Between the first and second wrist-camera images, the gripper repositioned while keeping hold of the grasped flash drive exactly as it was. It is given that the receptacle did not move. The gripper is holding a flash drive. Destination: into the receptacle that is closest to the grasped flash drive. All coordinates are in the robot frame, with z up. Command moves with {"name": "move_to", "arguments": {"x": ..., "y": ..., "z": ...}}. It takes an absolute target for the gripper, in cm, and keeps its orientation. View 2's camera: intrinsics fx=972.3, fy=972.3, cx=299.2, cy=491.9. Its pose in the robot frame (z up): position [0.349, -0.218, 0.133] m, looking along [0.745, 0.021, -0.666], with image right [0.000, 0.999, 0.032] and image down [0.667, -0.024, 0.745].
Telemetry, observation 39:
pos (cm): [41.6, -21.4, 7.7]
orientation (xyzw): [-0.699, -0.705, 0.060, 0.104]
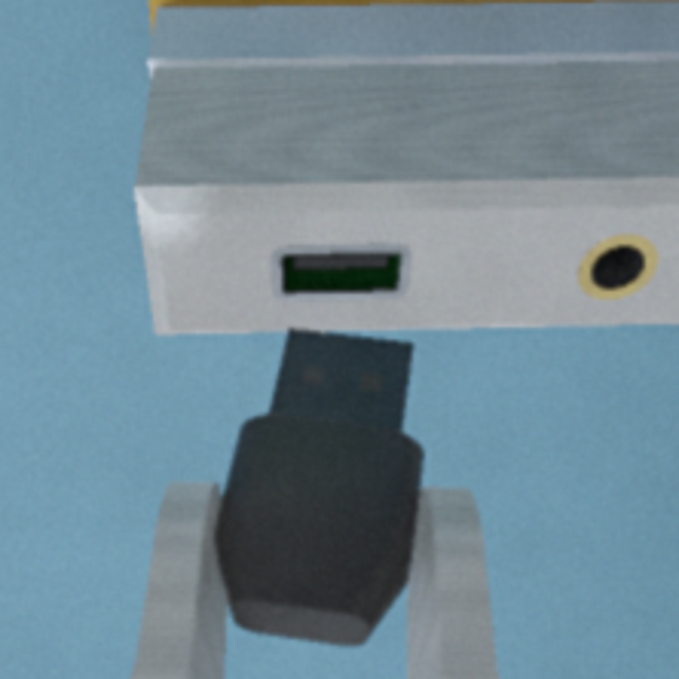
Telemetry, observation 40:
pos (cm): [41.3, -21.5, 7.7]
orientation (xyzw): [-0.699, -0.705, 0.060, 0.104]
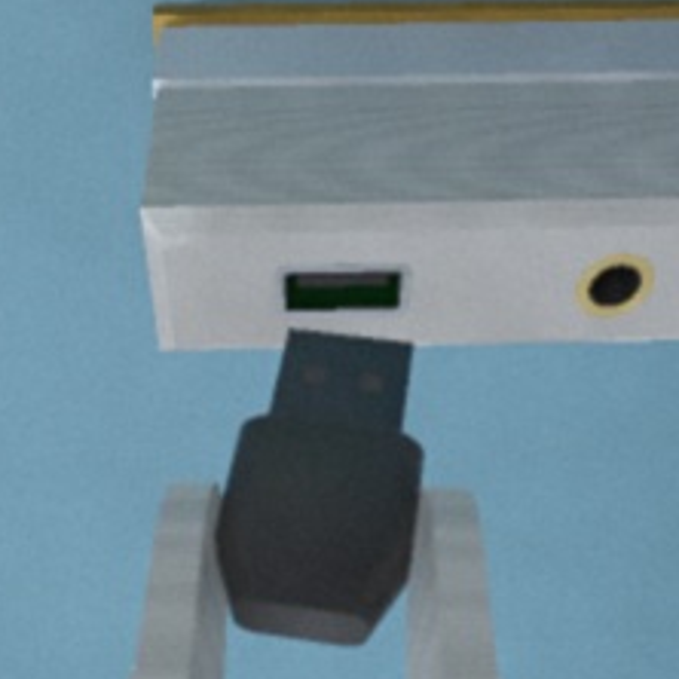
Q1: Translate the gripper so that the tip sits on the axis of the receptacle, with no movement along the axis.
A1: {"name": "move_to", "arguments": {"x": 41.6, "y": -21.5, "z": 7.7}}

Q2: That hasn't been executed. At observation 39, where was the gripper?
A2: [41.6, -21.4, 7.7]
